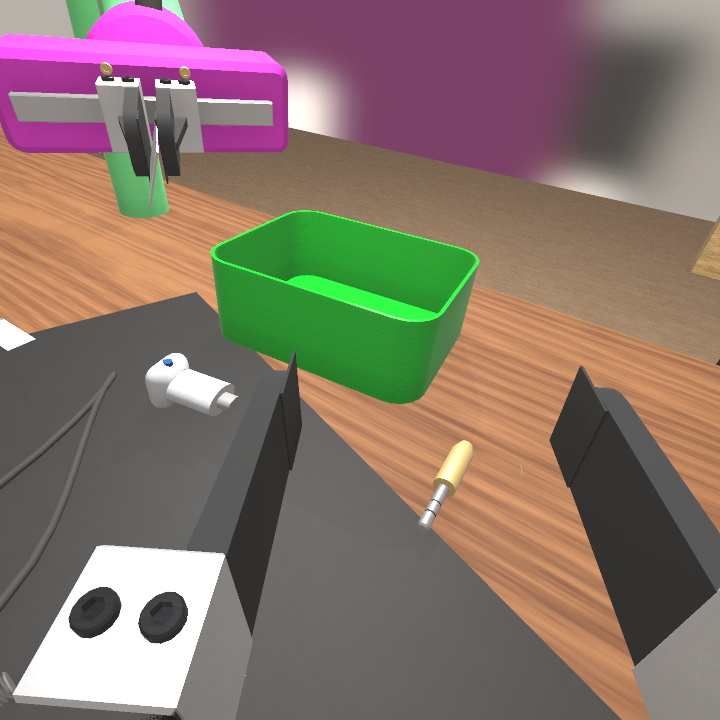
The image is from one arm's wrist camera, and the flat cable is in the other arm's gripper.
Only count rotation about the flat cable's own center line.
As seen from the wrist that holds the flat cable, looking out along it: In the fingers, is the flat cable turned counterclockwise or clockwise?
counterclockwise

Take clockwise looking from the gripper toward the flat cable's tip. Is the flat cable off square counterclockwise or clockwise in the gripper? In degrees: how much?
18° counterclockwise

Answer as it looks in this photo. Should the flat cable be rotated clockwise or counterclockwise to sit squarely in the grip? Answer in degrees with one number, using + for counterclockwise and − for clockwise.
18

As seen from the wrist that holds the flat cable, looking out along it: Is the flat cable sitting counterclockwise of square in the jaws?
yes
